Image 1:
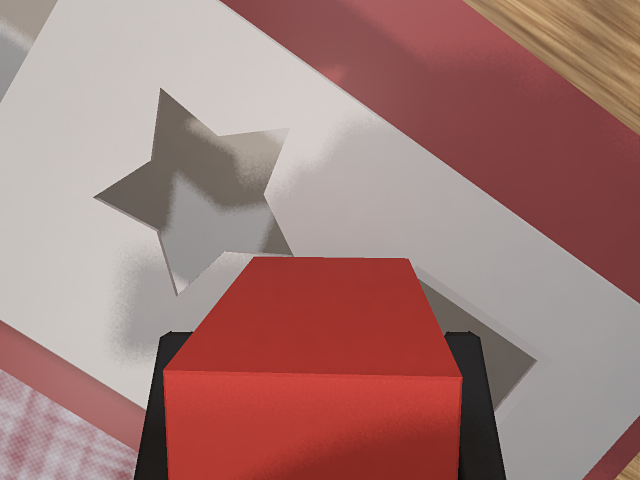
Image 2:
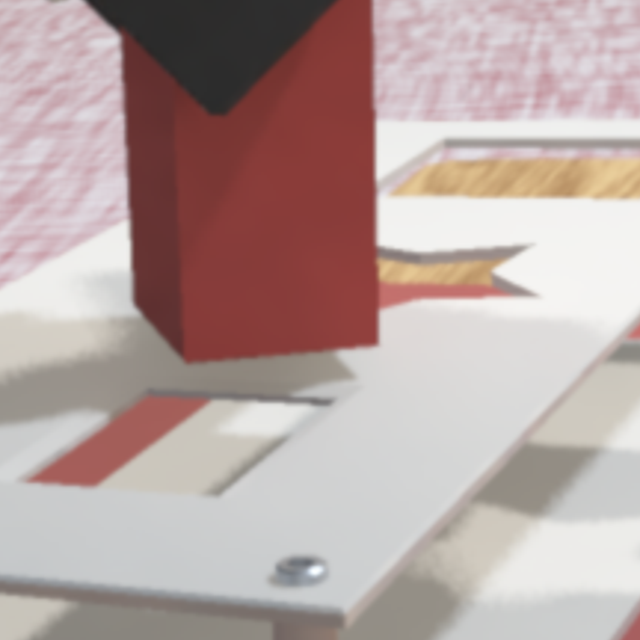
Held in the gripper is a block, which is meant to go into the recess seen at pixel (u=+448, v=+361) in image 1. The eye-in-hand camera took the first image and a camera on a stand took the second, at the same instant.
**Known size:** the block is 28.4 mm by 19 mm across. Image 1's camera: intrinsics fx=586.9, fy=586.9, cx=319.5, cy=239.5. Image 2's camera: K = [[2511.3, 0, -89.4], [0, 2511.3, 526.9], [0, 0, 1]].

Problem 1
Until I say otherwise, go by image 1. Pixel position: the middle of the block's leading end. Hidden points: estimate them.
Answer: [330, 306]

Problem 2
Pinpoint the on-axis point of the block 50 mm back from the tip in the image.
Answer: [313, 447]

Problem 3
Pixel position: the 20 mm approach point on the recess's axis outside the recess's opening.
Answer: [472, 412]

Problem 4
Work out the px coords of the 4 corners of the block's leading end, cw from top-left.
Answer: [254, 256], [408, 257], [405, 356], [255, 353]

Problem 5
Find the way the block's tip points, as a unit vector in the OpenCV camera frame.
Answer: [0.05, -0.18, 0.98]

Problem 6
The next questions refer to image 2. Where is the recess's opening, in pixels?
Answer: [179, 431]

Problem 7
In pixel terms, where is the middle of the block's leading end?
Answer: [250, 326]

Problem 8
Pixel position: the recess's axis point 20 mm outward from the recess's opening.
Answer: [164, 219]

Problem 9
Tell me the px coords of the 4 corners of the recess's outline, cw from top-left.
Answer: [11, 473], [146, 380], [337, 390], [217, 488]

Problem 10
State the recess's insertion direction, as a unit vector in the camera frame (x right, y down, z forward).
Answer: [0.10, 0.94, 0.32]

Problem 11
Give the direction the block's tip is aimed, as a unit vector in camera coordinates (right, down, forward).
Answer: [0.07, 0.96, 0.28]

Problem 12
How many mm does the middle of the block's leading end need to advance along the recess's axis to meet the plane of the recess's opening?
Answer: 2.8 mm

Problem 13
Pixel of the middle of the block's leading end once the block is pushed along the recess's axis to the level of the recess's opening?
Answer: [251, 352]

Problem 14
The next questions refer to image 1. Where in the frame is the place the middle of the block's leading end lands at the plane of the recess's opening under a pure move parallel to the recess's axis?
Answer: [330, 302]

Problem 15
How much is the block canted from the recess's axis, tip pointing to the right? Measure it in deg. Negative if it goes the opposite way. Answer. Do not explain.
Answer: 1.7

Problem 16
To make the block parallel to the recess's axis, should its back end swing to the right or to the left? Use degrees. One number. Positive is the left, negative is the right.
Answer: -1.7

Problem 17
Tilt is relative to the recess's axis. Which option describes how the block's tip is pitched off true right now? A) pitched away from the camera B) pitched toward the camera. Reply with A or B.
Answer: A

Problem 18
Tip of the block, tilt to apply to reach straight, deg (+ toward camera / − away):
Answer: 2.6°

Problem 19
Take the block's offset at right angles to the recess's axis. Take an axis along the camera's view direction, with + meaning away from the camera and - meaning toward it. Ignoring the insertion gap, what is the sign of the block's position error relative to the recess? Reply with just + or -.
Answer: -

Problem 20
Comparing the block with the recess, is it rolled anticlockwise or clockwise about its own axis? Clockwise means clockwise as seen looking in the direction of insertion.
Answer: anticlockwise

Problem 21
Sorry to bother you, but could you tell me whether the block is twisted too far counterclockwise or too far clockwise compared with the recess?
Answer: Counterclockwise

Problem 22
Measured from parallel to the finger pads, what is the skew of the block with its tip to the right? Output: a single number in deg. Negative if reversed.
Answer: 3.1
